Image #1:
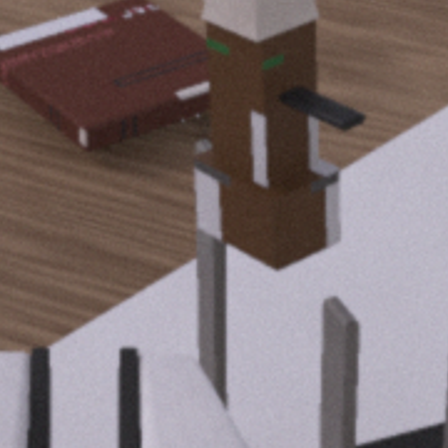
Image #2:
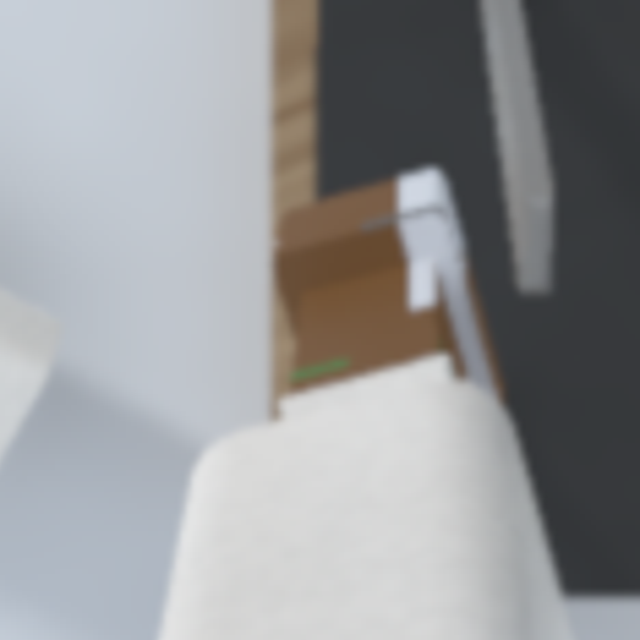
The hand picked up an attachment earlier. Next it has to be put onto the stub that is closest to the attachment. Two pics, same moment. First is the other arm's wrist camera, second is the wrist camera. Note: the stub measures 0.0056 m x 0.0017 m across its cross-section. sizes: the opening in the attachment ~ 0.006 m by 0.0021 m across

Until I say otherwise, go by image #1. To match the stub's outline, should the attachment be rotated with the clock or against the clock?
with

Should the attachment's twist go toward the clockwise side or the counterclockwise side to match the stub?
clockwise

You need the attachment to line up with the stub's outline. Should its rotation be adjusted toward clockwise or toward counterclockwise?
It should be adjusted toward clockwise.

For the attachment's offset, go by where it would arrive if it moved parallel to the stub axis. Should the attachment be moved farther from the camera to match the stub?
Yes

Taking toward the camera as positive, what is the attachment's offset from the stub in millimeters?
2.9 mm

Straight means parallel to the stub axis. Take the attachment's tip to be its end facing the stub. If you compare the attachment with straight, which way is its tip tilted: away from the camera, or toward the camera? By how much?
Toward the camera, 3 degrees

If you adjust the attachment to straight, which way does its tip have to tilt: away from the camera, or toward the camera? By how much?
Away from the camera, 3 degrees

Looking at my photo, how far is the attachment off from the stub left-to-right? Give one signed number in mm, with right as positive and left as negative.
-7.6 mm

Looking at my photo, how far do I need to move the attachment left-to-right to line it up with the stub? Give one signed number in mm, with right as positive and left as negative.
+7.6 mm

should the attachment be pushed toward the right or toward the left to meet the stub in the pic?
toward the right

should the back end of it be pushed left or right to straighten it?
right

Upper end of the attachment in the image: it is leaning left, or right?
left

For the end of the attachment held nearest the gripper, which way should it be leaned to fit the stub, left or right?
right
